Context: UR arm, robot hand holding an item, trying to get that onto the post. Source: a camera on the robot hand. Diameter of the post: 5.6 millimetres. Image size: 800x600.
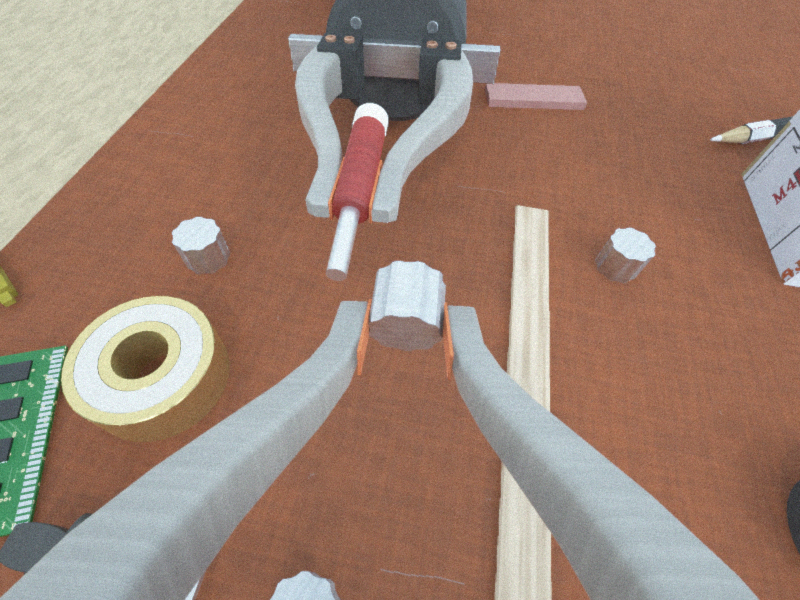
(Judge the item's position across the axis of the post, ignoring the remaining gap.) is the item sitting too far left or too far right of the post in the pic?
too far right
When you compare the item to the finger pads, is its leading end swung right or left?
Right
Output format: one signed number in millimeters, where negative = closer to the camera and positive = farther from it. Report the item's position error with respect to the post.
-3.2
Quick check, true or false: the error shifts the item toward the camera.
True
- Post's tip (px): [336, 274]
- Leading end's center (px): [410, 281]
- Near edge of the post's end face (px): [336, 268]
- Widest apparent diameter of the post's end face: 21 px
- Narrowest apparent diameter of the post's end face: 12 px
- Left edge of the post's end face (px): [325, 273]
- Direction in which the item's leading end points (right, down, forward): [0.11, -0.84, 0.52]
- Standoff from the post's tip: 0.1 mm
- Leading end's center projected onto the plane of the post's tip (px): [410, 280]
